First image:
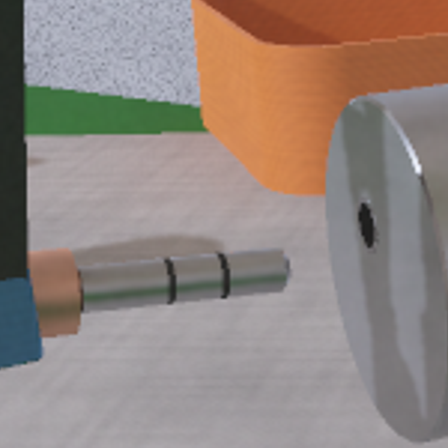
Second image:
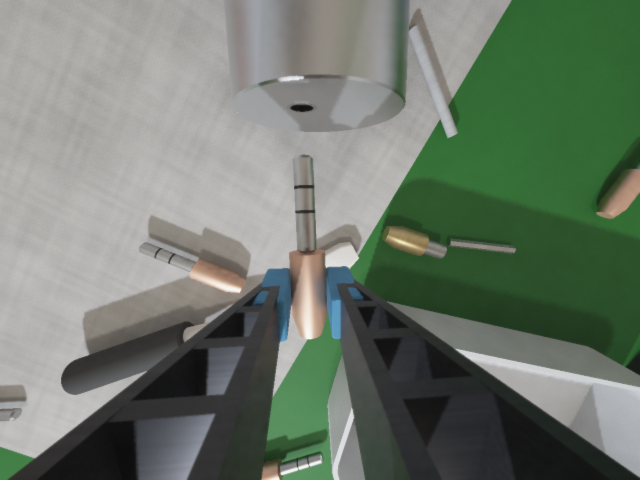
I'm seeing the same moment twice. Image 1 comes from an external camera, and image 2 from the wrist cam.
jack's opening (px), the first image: (367, 225)
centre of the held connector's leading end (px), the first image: (285, 268)
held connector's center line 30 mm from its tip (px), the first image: (71, 291)
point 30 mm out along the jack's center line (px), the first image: (160, 259)
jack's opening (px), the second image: (301, 108)
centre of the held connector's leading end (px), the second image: (302, 156)
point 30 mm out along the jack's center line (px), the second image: (305, 214)
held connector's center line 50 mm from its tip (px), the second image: (309, 311)
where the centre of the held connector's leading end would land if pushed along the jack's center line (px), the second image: (301, 112)
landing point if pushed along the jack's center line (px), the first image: (368, 254)
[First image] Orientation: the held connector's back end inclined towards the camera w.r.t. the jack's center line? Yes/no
yes
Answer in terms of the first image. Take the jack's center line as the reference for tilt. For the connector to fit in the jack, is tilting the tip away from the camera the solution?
No
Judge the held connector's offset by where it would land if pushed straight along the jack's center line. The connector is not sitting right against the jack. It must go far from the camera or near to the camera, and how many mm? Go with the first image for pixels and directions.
Near to the camera, by 1.7 mm.
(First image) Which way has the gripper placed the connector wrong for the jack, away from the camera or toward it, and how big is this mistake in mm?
Away from the camera, 1.7 mm.
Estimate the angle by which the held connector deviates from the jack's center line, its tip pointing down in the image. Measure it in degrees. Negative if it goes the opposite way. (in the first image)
4
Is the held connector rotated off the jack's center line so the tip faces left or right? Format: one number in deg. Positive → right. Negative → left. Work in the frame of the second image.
-1
